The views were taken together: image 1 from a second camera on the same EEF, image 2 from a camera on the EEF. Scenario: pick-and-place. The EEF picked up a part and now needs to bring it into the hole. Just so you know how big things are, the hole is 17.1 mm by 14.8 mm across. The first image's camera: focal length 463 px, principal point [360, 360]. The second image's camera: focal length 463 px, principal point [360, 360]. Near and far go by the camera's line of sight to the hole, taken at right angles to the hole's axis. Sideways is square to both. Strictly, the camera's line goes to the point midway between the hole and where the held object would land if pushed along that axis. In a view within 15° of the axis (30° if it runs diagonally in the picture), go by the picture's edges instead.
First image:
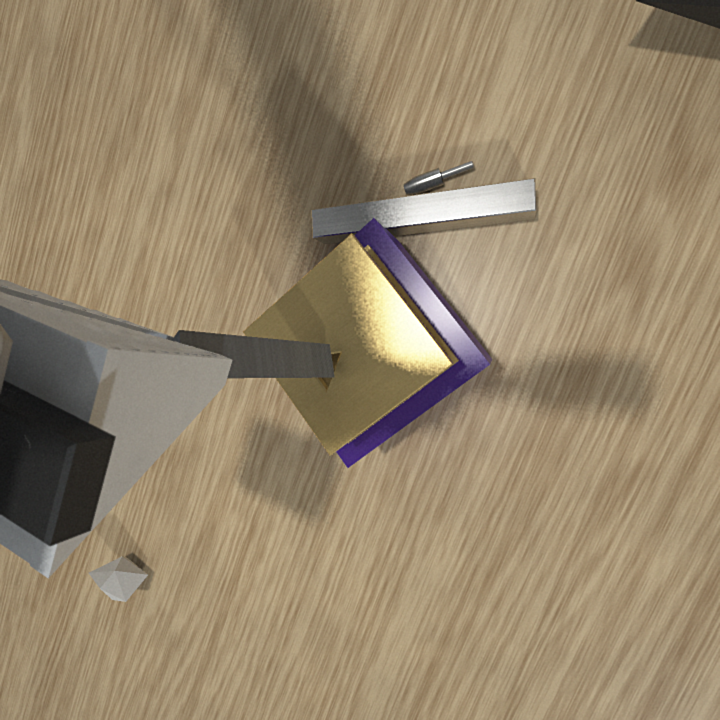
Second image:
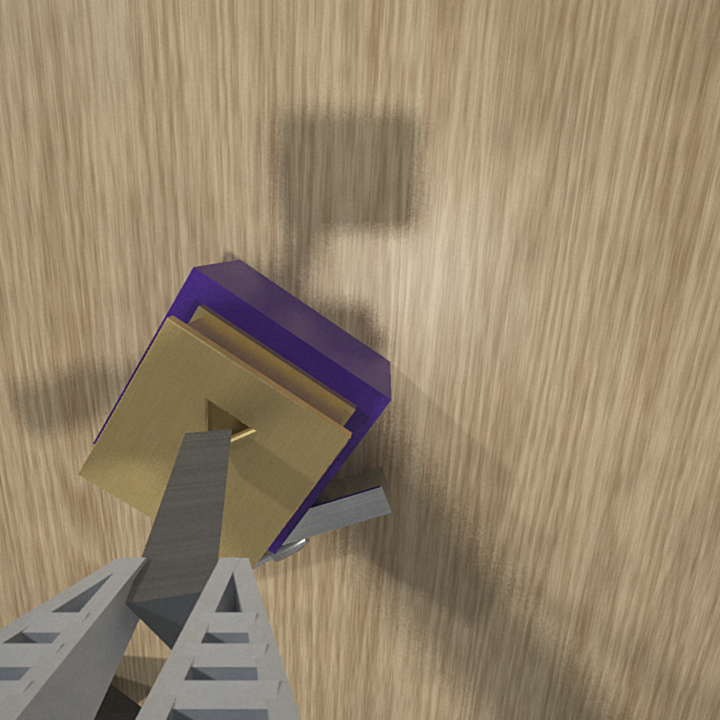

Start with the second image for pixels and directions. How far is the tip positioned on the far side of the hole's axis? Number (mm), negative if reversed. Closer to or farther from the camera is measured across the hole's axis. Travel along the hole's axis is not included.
+4
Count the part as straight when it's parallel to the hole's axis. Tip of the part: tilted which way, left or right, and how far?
11.3° to the left
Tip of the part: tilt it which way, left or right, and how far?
11.3° to the right
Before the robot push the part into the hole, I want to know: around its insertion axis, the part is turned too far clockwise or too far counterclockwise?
Too far counterclockwise
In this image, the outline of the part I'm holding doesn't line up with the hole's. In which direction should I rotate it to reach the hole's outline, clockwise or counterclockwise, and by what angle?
Clockwise, 34.3°.
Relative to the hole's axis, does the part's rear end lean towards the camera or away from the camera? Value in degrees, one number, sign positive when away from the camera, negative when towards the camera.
-11.3
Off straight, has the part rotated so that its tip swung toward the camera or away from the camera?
Away from the camera
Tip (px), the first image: [324, 362]
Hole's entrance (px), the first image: [322, 366]
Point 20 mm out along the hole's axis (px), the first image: [303, 369]
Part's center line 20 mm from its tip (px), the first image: [292, 361]
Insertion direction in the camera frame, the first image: [0.29, -0.04, 0.96]
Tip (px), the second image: [209, 443]
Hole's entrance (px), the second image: [222, 427]
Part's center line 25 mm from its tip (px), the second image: [201, 482]
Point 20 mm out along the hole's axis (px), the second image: [197, 455]
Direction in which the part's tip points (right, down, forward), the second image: [-0.22, -0.24, 0.95]
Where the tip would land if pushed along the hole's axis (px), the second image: [216, 435]
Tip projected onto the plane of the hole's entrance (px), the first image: [329, 362]
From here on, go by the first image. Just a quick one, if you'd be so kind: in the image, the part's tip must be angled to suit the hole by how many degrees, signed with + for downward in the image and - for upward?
-6.2°
